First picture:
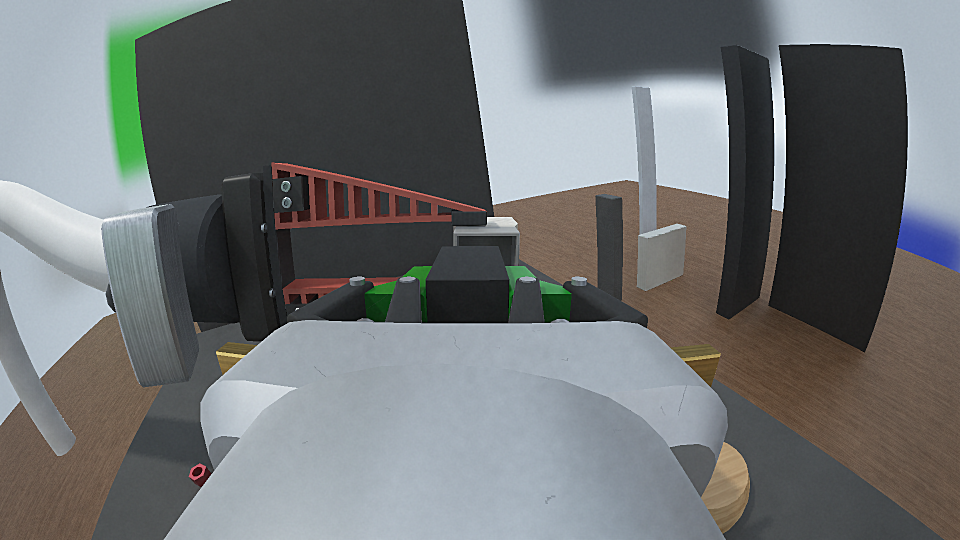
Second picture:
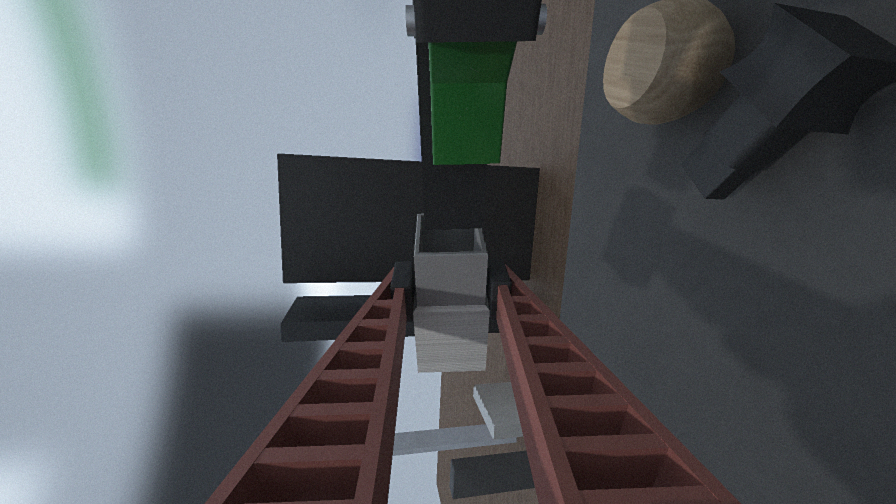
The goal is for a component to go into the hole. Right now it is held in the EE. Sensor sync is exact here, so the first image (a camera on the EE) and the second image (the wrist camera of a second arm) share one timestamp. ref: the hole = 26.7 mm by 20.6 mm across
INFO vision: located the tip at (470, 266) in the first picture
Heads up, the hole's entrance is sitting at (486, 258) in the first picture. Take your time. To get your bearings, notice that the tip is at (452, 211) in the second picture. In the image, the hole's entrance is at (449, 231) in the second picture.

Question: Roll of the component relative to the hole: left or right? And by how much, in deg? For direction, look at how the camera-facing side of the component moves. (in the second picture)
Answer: 0°
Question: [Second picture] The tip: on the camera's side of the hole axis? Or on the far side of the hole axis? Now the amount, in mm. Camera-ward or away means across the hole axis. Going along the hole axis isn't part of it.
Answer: camera's side, 7.1 mm
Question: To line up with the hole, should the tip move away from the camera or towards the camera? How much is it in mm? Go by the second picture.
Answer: away, 7.1 mm
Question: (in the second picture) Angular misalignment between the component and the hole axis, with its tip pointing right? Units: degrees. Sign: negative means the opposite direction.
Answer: 0
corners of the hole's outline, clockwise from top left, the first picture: (456, 235), (516, 236), (515, 280), (457, 280)
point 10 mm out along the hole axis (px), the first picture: (487, 263)
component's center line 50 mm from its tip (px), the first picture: (467, 307)
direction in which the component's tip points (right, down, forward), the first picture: [0.00, -0.26, 0.97]
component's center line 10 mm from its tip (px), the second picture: (452, 181)
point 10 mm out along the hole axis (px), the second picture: (449, 205)
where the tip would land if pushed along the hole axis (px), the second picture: (452, 241)
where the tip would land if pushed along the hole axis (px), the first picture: (470, 260)
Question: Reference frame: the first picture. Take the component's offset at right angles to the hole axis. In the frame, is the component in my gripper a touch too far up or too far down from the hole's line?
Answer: down
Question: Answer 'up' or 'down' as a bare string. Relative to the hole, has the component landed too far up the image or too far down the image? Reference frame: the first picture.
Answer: down
